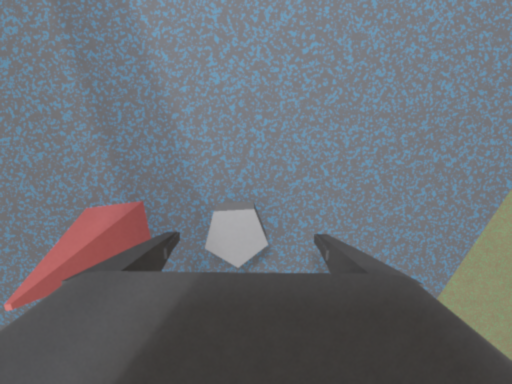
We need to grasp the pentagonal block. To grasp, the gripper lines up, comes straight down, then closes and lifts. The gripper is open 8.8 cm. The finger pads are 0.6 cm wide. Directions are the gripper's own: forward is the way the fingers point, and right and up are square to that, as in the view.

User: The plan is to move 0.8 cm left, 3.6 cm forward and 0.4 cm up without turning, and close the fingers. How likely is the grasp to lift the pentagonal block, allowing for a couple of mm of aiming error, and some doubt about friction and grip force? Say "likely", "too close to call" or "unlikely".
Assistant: likely
